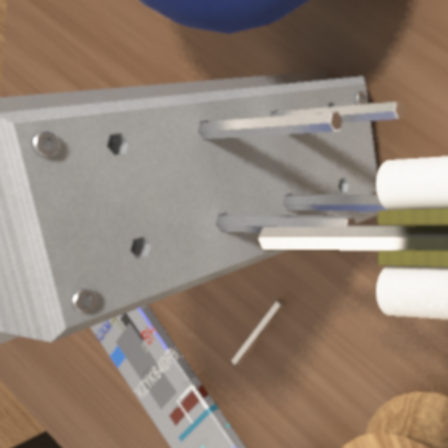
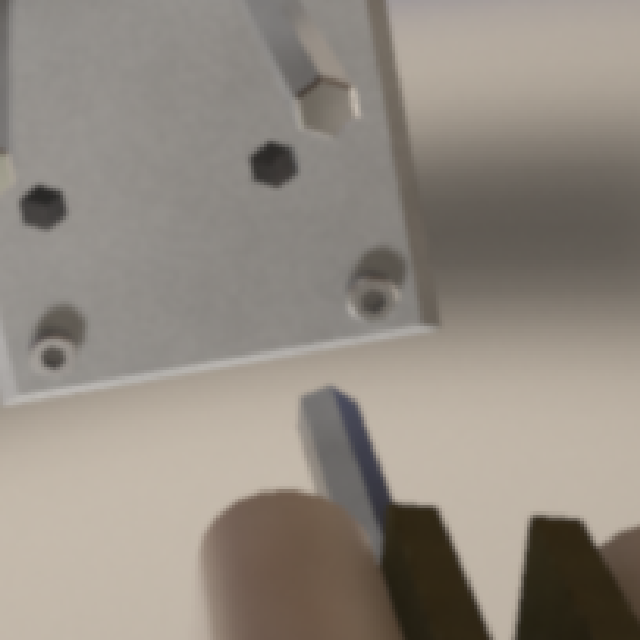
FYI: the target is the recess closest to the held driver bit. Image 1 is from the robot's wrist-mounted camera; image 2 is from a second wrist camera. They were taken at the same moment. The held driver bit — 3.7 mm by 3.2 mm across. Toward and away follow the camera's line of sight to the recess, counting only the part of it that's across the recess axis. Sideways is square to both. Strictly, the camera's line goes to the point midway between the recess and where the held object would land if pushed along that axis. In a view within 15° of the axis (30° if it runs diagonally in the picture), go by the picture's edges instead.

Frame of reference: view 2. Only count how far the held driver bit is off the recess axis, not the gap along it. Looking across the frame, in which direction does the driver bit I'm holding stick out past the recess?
To the left.
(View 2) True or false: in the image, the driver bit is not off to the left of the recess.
False
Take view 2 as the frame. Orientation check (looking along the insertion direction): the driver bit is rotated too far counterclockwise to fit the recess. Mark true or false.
False
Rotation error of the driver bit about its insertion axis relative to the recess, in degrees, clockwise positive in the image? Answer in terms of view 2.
+15
